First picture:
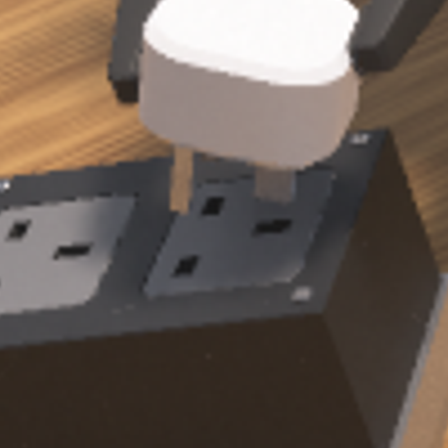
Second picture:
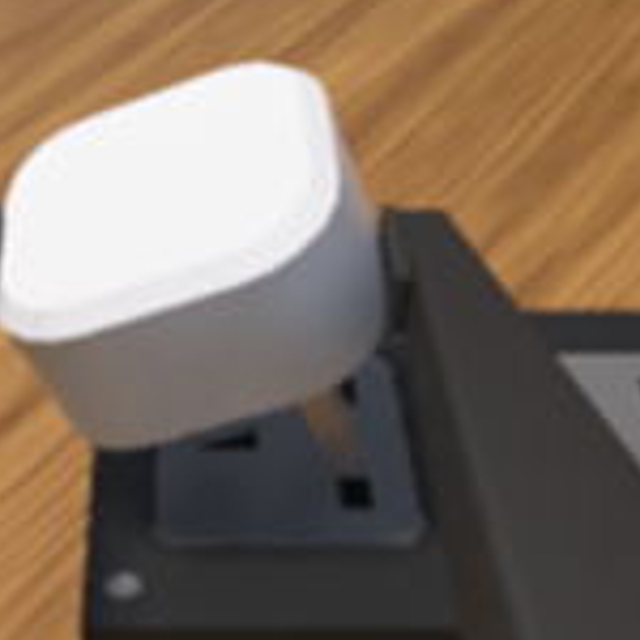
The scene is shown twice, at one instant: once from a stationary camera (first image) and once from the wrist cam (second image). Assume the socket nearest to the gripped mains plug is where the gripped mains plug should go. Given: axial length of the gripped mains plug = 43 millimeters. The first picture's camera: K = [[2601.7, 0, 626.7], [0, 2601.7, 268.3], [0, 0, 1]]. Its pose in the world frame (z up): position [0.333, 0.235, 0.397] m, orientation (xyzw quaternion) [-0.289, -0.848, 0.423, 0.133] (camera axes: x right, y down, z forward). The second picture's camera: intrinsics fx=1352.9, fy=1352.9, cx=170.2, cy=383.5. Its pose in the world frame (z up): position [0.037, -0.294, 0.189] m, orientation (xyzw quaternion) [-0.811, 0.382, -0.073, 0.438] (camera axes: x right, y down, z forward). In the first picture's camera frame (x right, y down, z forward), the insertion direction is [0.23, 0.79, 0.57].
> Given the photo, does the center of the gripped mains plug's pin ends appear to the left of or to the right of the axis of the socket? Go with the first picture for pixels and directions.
Right

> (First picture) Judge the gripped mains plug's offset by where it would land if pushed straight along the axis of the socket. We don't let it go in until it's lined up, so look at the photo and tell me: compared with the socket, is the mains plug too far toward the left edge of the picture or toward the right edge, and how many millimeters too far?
Toward the right edge, 3.2 mm

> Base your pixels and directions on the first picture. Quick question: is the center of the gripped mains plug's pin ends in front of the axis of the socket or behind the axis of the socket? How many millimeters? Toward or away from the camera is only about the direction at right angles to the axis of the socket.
Behind, 3.0 mm

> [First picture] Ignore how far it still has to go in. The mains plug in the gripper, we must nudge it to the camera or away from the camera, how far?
To the camera, 3.0 mm.

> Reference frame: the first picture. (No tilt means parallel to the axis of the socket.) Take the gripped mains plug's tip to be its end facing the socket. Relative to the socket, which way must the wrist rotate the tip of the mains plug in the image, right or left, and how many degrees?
Right, 23 degrees
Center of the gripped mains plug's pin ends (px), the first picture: (240, 190)
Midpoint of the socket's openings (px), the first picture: (240, 230)
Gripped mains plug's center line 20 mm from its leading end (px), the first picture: (248, 111)
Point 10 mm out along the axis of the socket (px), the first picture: (225, 193)
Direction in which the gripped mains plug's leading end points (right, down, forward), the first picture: [-0.17, 0.82, 0.54]
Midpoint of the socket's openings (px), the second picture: (280, 439)
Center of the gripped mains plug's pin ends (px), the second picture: (274, 416)
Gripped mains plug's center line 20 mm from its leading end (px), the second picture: (221, 314)
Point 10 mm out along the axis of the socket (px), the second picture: (284, 384)
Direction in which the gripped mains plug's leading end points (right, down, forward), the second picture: [0.39, 0.66, 0.64]
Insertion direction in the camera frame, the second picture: [0.00, 0.78, 0.62]
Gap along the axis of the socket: 7.7 mm
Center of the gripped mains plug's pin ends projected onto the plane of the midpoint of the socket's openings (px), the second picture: (271, 458)
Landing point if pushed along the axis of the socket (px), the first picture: (251, 218)

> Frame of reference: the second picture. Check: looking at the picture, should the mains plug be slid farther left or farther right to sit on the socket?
Farther right

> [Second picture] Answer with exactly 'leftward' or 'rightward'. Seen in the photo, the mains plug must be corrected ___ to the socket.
rightward

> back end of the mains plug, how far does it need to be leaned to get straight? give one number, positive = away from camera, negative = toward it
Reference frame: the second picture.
+8°
